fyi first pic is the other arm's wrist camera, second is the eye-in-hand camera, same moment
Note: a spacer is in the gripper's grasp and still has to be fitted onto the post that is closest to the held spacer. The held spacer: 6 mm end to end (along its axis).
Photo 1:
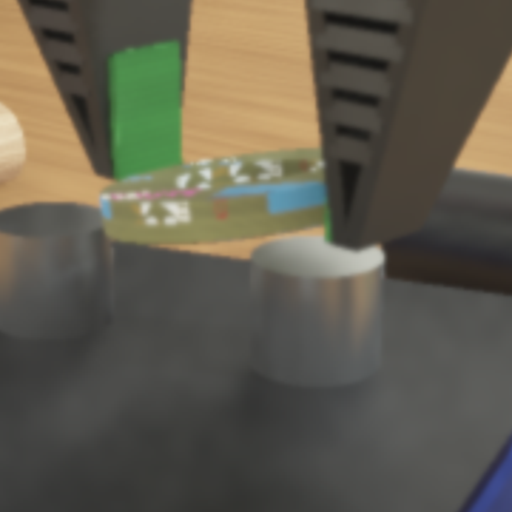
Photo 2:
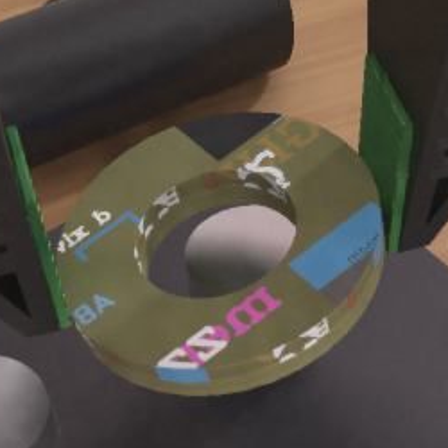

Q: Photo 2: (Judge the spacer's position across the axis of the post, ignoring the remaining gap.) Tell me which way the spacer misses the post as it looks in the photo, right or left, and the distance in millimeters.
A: Left, 4.2 millimeters
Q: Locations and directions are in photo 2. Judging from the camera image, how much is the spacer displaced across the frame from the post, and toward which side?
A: 4.2 mm toward the left
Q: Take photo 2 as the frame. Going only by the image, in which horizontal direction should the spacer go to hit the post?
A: Rightward
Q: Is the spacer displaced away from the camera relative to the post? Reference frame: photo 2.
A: No
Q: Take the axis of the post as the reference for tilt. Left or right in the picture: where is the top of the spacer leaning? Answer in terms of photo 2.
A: Left
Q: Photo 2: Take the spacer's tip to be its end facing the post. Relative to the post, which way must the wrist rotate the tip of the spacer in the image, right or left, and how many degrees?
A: Left, 9.9 degrees
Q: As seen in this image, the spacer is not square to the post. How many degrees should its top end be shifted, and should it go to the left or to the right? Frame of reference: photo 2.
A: 9.9 degrees, to the right
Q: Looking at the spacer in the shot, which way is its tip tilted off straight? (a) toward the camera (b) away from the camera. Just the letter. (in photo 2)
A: b
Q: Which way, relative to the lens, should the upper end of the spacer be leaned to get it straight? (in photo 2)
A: Away from the lens
